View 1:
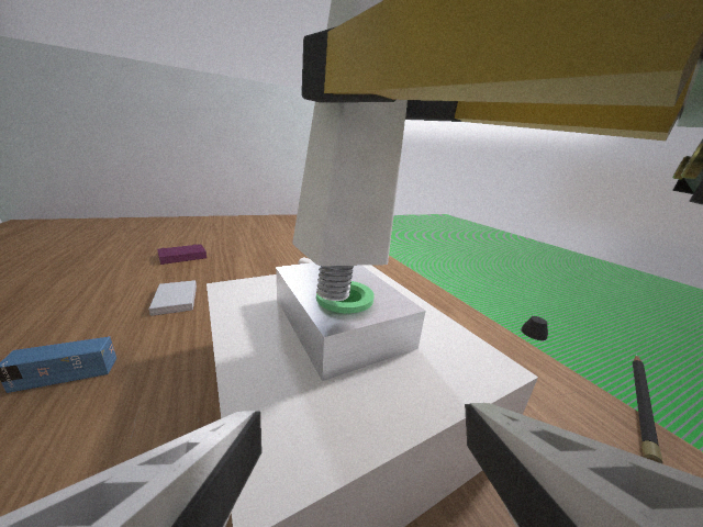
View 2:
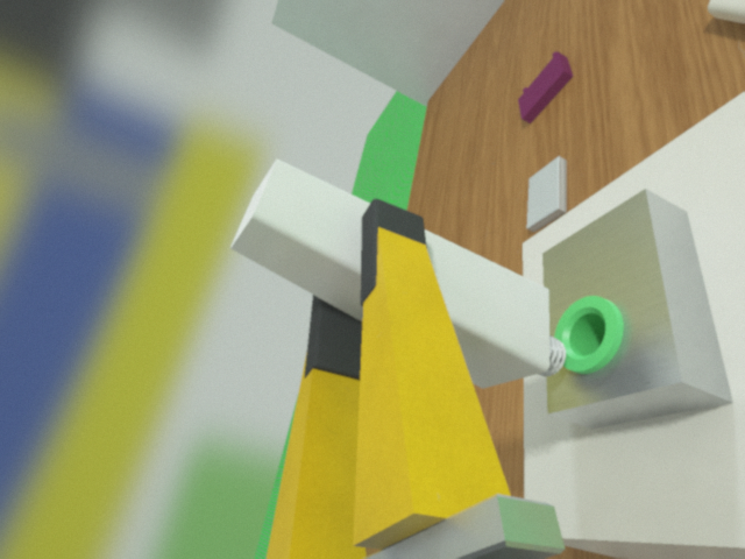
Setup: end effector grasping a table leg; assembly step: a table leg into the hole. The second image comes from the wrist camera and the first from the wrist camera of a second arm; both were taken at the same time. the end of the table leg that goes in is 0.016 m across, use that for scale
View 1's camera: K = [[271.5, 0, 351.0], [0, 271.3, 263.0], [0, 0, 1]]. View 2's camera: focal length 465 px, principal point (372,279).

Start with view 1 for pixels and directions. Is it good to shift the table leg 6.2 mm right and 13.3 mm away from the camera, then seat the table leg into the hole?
No. Tilt the table leg's tail end 5° left and 5° toward the camera, pivoting on its leading end. Then make that move, and slide it straight in.
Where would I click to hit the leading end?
(332,294)
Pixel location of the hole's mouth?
(345,292)
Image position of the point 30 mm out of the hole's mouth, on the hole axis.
(349,237)
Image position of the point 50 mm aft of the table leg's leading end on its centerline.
(348,184)
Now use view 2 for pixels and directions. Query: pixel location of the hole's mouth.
(583,332)
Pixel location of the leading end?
(550,358)
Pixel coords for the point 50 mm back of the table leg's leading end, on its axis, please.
(451,307)
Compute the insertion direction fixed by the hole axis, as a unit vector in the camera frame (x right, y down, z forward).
[0.89, 0.35, 0.29]
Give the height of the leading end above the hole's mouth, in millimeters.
5.7 mm
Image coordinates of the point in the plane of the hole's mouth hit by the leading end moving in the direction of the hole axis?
(561,362)
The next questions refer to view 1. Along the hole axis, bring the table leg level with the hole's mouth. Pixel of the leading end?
(332,304)
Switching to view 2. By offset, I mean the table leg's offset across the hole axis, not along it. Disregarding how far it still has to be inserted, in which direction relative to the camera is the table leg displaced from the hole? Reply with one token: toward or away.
away
